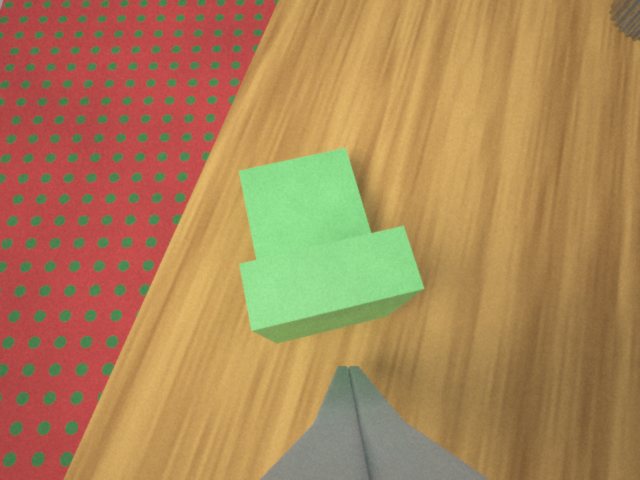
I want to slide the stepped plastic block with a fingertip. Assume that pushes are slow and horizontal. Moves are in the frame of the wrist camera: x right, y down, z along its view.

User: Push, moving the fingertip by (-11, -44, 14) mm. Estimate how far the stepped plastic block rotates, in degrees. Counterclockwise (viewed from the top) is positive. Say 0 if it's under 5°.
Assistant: 0

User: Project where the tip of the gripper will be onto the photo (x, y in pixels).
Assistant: (320, 263)

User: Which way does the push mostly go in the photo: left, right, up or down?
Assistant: up

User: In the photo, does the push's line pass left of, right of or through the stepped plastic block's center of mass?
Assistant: Through it

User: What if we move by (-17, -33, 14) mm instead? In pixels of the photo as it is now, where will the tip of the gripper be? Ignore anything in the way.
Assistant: (304, 291)
